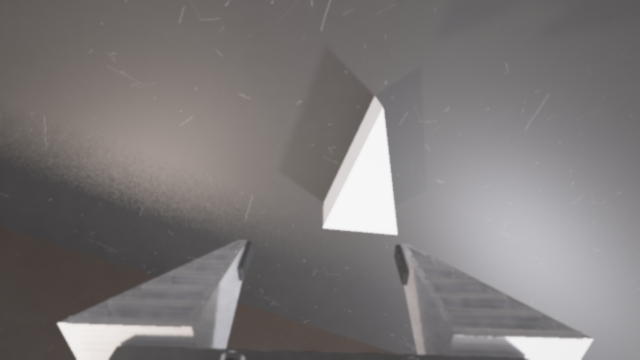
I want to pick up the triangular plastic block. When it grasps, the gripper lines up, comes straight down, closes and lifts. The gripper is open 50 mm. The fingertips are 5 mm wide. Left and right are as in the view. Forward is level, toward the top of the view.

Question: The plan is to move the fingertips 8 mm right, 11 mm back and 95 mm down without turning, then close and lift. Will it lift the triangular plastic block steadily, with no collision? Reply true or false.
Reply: false

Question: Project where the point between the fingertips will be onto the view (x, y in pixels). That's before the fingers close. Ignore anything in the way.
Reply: [338, 166]

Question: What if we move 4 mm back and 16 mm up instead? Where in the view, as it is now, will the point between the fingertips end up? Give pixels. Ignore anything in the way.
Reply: [321, 290]
